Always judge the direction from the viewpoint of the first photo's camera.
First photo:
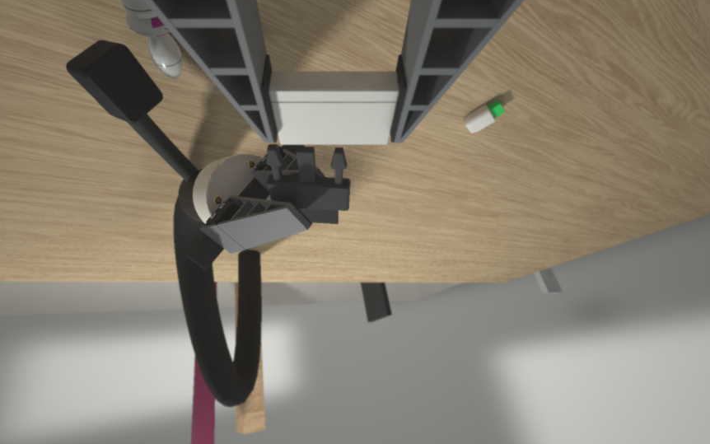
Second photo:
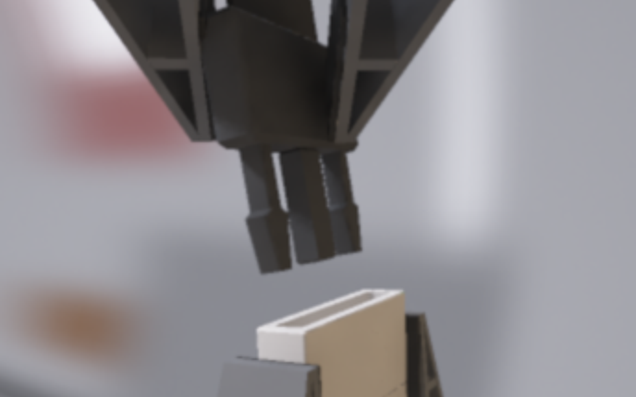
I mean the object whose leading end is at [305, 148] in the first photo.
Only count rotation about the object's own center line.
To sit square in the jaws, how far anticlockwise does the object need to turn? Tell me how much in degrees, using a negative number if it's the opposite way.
-29
